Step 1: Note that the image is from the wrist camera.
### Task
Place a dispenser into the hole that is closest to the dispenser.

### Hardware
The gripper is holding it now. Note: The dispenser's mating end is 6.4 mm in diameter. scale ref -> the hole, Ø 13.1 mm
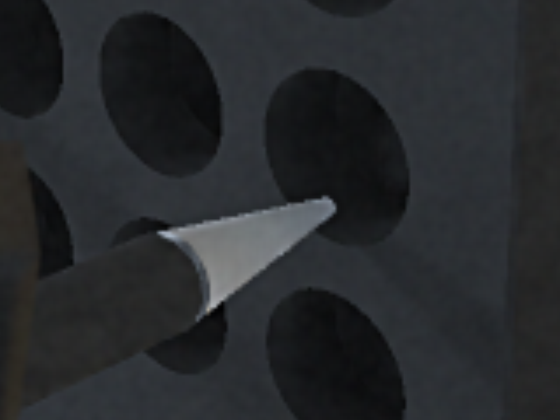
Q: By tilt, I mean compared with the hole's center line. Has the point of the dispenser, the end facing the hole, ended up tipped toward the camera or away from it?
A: Away from it
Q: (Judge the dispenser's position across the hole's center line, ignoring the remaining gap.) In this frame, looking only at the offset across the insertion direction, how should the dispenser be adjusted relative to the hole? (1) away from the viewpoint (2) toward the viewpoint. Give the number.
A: 2
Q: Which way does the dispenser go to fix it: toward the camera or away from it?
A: Toward the camera, 2.5 mm.
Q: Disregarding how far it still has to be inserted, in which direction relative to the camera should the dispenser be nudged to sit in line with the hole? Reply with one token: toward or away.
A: toward
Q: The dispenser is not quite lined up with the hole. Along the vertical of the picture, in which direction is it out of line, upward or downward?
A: Downward
